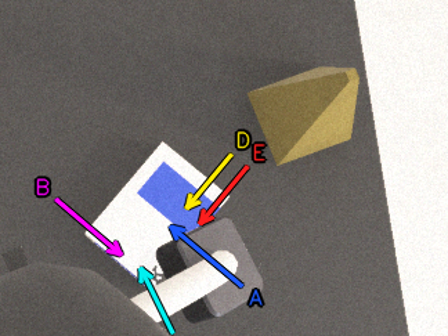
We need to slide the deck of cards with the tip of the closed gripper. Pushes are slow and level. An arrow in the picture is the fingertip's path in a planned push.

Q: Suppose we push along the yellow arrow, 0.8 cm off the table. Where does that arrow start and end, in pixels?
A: From (230, 155) to (187, 207)

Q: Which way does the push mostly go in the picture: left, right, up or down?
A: down

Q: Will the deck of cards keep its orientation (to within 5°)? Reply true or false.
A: false
